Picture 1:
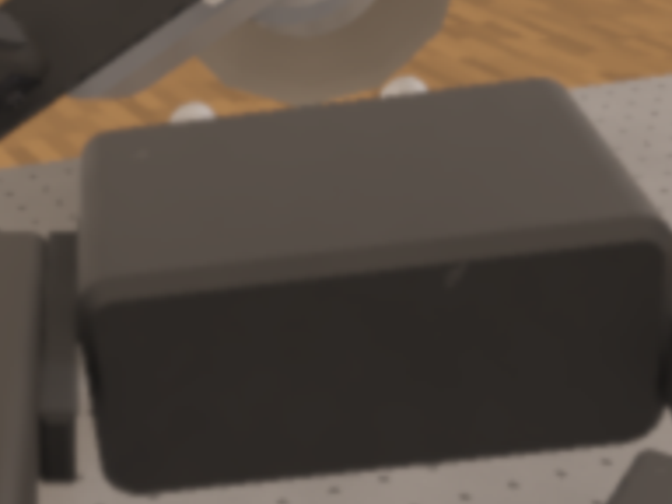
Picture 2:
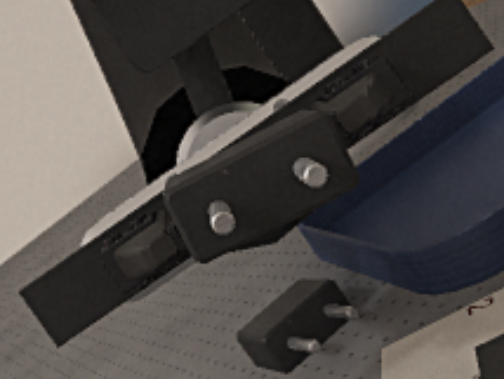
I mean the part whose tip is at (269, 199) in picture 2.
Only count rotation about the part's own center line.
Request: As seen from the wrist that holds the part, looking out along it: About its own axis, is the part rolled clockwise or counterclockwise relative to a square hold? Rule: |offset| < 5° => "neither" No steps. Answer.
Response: Counterclockwise
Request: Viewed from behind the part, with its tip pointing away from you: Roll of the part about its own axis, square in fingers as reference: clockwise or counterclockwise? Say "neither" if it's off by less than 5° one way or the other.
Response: Counterclockwise
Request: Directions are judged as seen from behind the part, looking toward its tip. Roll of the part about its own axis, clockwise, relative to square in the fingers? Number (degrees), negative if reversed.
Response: -7.6
